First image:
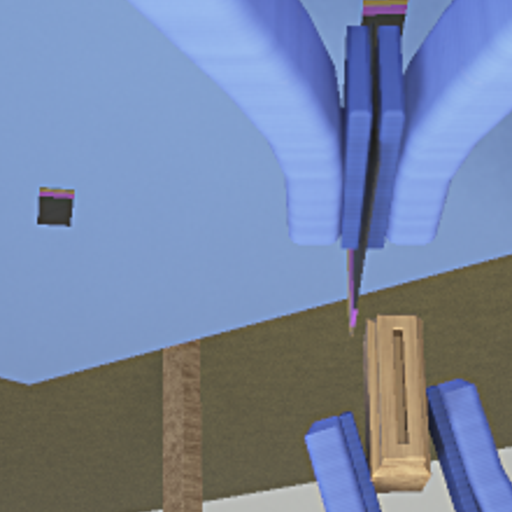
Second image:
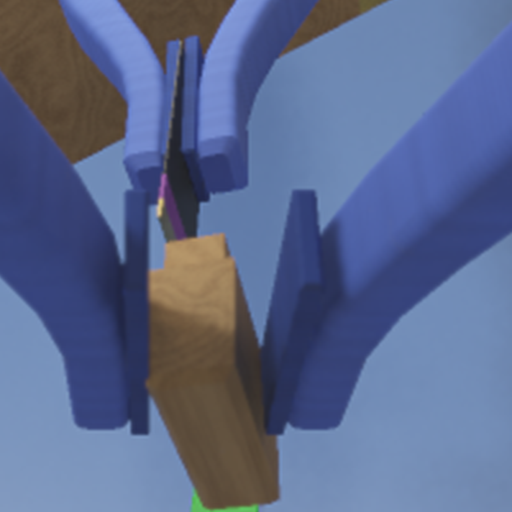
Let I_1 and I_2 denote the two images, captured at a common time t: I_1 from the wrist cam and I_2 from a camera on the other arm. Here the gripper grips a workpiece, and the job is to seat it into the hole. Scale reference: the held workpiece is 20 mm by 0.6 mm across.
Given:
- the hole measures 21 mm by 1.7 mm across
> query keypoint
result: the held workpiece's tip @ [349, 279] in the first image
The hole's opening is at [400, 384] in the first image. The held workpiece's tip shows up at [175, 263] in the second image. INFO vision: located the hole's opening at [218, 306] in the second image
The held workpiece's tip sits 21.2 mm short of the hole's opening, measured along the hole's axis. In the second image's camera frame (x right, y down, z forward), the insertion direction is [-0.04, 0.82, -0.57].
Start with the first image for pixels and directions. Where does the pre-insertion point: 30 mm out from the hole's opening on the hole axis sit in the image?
[418, 325]

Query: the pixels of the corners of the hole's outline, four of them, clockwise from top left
[393, 328], [402, 328], [408, 442], [398, 442]

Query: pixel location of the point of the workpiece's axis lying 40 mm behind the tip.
[369, 134]

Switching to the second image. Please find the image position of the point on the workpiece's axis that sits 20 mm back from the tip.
[183, 183]

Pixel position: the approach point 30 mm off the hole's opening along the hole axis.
[219, 161]

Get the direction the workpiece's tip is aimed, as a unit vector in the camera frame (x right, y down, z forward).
[-0.09, 0.79, -0.61]

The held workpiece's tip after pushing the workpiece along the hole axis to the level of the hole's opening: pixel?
[170, 366]

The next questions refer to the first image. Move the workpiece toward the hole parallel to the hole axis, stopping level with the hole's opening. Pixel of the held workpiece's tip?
[345, 325]

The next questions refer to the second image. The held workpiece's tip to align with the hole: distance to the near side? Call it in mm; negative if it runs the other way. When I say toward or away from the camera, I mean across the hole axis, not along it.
13

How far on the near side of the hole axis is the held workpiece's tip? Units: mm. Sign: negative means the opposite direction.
-13

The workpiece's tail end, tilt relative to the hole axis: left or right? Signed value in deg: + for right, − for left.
2.3

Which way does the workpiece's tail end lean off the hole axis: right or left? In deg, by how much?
right, 2.3 deg

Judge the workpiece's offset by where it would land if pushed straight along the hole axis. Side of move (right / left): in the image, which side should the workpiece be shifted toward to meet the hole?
Right

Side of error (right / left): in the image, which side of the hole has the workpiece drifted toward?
Left
